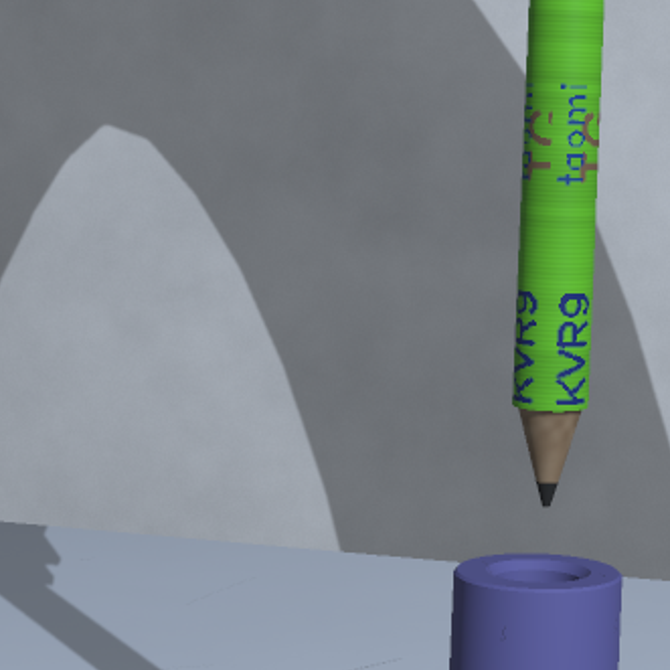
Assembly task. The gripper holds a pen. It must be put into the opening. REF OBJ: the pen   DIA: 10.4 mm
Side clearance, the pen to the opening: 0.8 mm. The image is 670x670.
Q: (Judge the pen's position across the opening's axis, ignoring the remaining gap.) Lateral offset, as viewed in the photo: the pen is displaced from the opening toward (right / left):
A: Right
